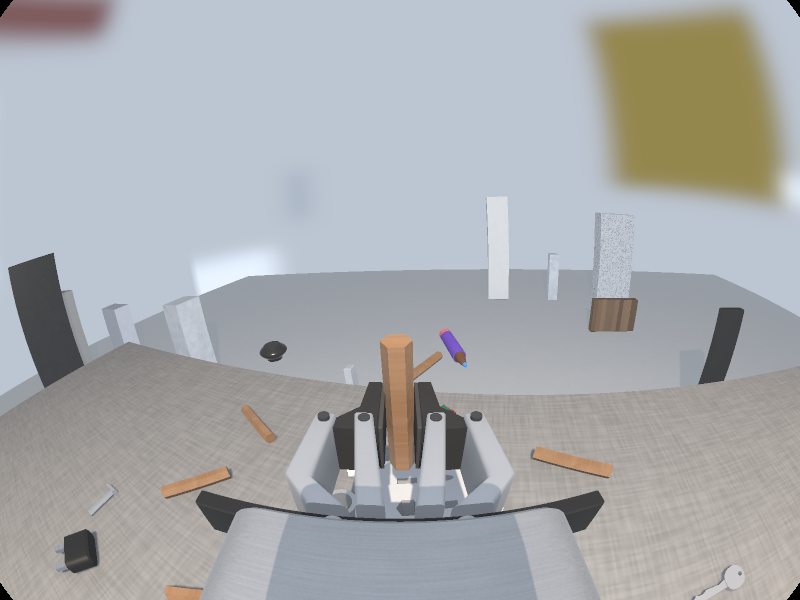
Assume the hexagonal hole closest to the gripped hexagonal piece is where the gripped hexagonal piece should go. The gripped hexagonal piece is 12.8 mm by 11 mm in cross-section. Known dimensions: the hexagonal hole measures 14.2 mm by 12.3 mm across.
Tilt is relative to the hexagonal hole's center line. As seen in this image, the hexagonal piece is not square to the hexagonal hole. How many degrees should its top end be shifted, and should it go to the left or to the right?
2 degrees, to the left
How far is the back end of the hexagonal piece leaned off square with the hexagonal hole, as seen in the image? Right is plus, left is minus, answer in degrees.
2°
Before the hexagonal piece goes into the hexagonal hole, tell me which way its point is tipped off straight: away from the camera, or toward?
Away
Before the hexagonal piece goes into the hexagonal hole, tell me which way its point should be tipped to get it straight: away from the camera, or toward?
Toward
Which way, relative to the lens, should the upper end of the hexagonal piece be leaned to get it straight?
Away from the lens
